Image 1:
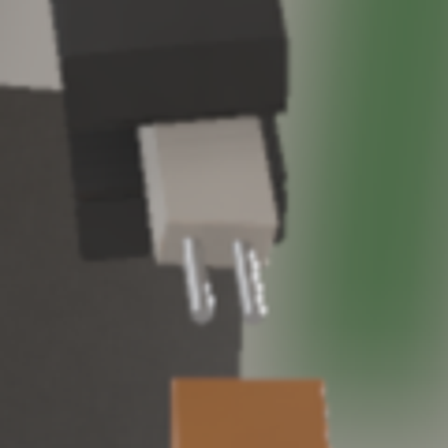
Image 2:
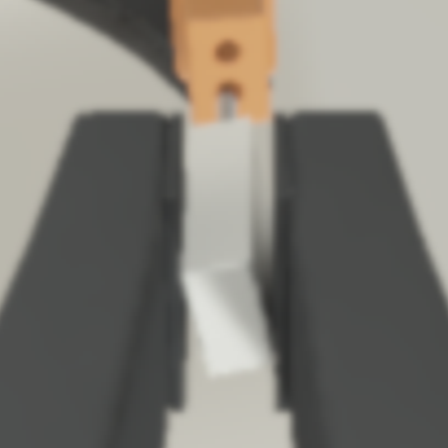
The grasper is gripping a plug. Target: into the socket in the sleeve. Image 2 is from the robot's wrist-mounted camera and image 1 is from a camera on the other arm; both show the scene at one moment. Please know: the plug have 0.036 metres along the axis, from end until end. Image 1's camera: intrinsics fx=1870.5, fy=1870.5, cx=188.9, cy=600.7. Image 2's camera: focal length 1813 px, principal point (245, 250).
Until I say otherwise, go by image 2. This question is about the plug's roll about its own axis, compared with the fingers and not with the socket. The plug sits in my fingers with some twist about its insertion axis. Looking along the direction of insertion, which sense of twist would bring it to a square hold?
Clockwise

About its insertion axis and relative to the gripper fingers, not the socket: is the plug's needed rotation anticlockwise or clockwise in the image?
clockwise

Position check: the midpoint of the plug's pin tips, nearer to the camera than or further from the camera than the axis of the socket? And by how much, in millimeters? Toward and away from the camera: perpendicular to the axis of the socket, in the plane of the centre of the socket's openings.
nearer, 1.3 mm

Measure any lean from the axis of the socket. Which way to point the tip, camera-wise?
Toward the camera.

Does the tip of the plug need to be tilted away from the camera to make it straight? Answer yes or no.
no

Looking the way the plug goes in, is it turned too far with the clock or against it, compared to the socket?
Against it

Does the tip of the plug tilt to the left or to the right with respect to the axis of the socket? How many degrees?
right, 3 degrees

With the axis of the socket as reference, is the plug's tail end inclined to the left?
yes
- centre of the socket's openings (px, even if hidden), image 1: (246, 409)
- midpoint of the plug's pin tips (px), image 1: (228, 316)
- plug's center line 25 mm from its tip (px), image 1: (200, 142)
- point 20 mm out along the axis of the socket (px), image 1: (238, 263)
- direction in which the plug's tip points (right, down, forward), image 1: [0.10, 0.81, -0.57]
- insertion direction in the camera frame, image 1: [0.02, 0.79, -0.62]
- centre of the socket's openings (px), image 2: (228, 72)
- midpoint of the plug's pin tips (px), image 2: (231, 123)
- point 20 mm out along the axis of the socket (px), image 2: (237, 175)
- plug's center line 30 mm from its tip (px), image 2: (229, 281)
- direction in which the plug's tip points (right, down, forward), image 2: [0.00, -0.53, 0.85]
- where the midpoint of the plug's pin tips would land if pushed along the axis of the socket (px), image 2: (226, 62)
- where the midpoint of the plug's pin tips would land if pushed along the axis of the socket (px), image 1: (232, 408)

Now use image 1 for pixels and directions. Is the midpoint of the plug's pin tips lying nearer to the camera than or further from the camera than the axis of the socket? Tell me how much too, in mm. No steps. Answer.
nearer, 0.2 mm

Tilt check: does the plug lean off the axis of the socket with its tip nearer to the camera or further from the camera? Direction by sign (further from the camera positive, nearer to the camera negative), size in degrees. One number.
3

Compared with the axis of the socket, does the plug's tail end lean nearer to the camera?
yes

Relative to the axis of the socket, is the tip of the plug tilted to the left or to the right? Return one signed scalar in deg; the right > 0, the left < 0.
5

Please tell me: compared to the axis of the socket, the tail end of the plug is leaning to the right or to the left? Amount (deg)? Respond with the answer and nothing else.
left, 5 degrees
